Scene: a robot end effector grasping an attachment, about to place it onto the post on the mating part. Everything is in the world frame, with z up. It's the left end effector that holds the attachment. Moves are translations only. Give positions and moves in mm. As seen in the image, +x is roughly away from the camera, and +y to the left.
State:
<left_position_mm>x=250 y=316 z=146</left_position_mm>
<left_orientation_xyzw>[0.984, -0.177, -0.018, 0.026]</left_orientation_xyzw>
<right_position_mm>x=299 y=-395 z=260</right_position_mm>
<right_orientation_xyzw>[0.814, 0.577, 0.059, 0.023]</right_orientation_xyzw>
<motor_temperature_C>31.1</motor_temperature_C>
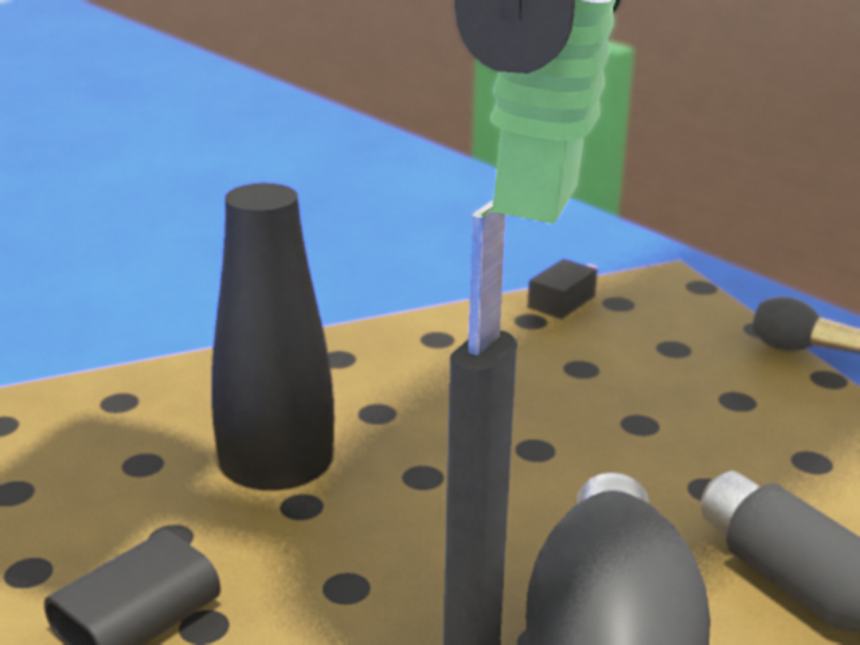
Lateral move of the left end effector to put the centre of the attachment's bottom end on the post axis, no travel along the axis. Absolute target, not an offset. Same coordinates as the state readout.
x=255 y=324 z=146

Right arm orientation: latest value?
[0.814, 0.577, 0.059, 0.023]
